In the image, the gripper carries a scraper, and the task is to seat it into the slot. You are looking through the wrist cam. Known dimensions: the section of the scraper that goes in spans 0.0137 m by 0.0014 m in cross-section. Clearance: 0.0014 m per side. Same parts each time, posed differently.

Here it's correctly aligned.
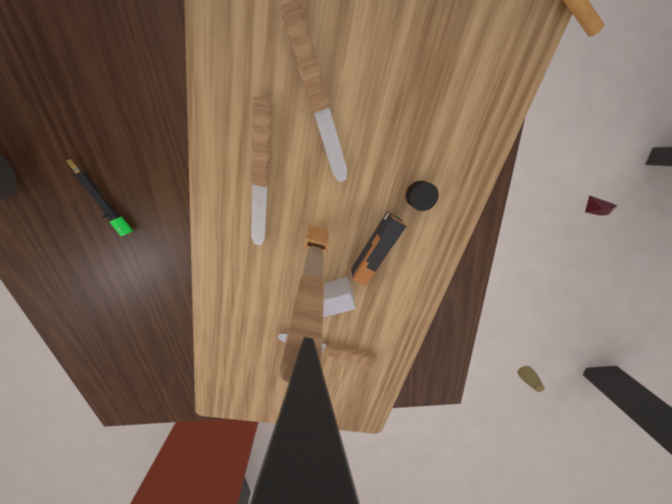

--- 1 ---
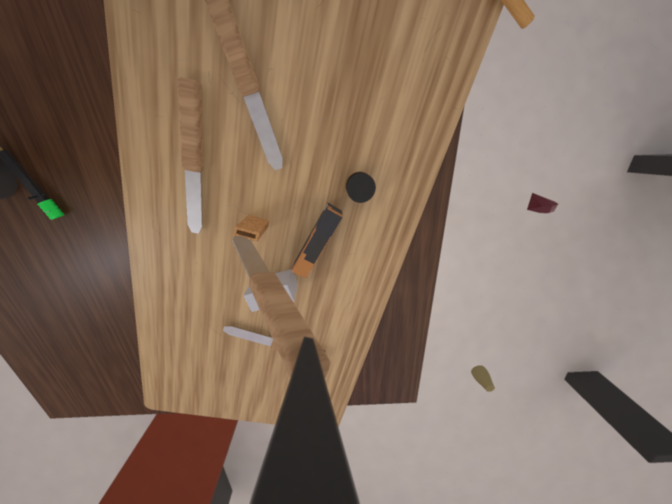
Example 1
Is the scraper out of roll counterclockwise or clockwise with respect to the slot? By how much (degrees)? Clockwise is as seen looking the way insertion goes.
0 degrees
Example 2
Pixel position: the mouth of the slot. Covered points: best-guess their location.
(246, 234)
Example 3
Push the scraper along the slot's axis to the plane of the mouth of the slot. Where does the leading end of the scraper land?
(247, 228)
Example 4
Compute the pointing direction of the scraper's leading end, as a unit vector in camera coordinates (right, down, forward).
[-0.51, -0.47, 0.72]

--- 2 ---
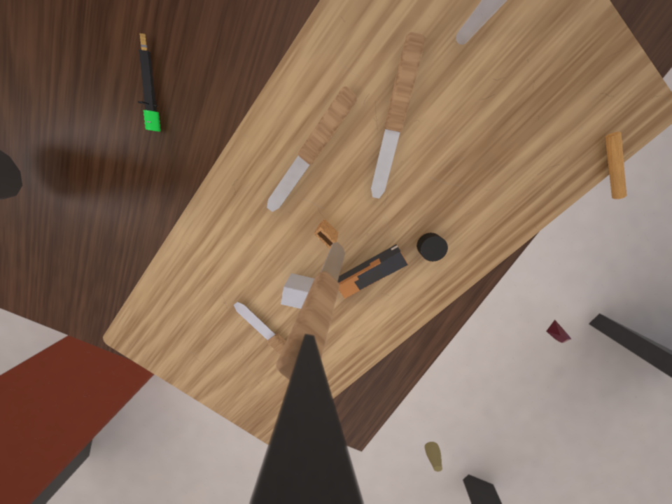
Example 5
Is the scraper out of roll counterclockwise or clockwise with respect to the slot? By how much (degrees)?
0 degrees
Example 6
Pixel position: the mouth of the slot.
(325, 238)
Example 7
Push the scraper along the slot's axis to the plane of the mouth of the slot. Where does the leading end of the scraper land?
(340, 242)
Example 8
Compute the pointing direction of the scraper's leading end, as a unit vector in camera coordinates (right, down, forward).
[0.15, -0.41, 0.90]

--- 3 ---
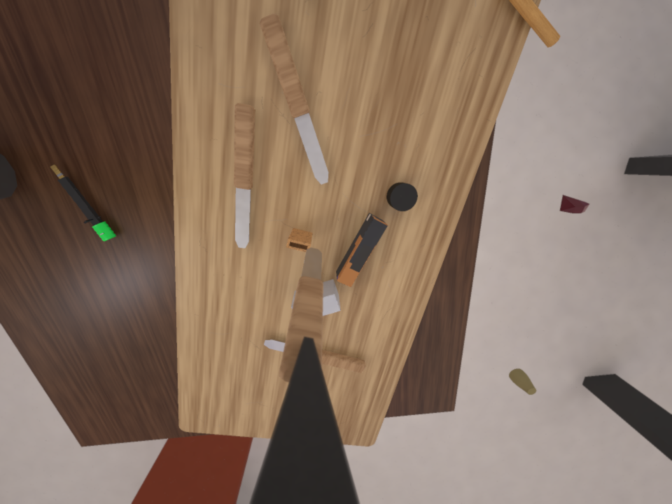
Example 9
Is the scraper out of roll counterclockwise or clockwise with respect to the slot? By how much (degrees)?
0 degrees
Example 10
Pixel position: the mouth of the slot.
(298, 245)
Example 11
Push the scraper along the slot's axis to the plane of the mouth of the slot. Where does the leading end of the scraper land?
(314, 246)
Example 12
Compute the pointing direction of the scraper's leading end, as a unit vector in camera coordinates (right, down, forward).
[-0.04, -0.39, 0.92]

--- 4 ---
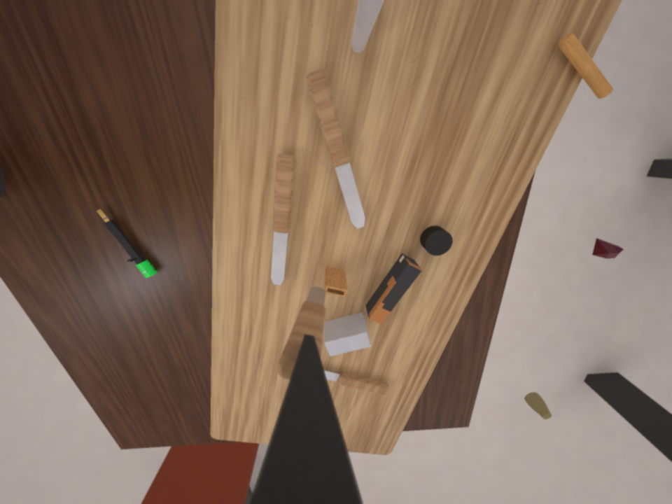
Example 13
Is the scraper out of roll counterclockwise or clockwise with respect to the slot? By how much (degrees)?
0 degrees
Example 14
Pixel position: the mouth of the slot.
(335, 291)
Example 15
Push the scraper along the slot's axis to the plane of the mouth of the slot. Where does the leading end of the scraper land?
(318, 287)
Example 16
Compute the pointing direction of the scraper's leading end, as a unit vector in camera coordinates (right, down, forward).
[-0.01, -0.10, 1.00]

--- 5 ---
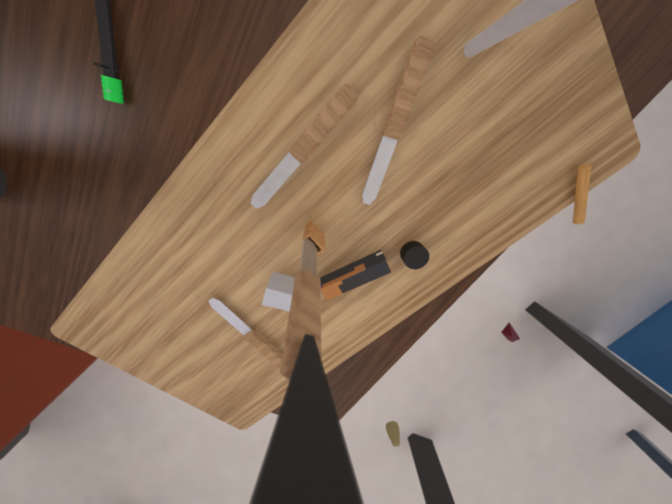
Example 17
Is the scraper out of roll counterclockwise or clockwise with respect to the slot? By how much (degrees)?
7 degrees counterclockwise
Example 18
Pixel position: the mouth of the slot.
(313, 244)
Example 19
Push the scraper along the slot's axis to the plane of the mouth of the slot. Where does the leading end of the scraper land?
(310, 240)
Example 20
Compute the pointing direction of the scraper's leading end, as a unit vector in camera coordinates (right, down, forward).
[-0.07, -0.44, 0.90]

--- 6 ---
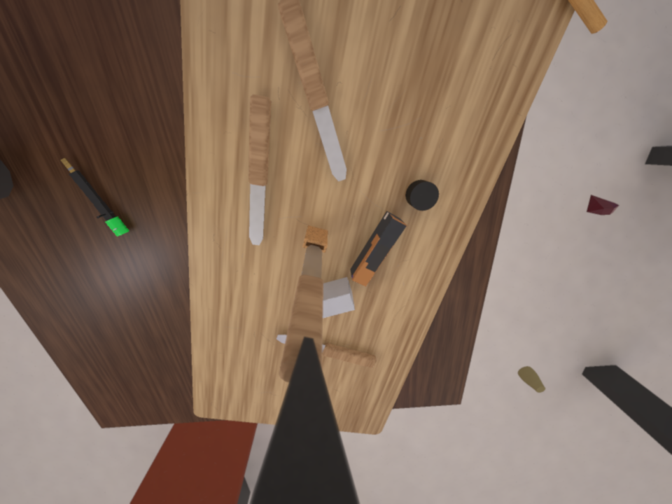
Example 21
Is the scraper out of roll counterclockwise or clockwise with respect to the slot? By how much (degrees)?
0 degrees
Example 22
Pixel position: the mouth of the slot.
(315, 246)
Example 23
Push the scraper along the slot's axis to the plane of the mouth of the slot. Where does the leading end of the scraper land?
(314, 245)
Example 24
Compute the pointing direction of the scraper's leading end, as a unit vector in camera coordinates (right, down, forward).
[-0.04, -0.41, 0.91]

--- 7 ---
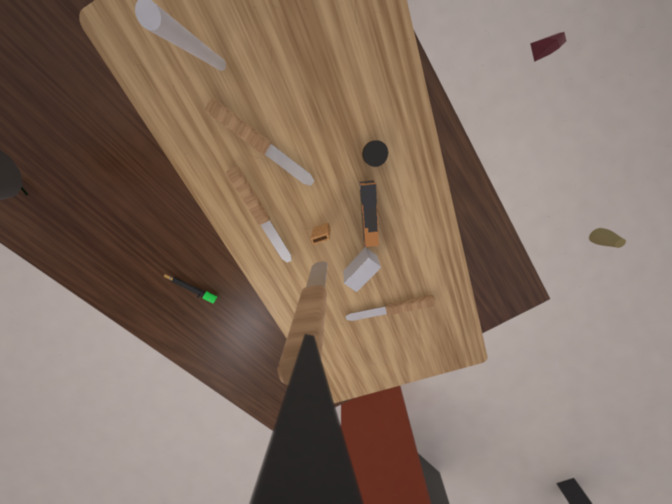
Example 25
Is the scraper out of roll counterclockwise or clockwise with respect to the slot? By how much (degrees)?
9 degrees clockwise
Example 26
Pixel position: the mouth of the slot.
(320, 239)
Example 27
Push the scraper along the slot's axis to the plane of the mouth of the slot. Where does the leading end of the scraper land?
(323, 238)
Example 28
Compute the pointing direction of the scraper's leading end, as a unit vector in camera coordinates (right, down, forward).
[0.00, -0.29, 0.96]
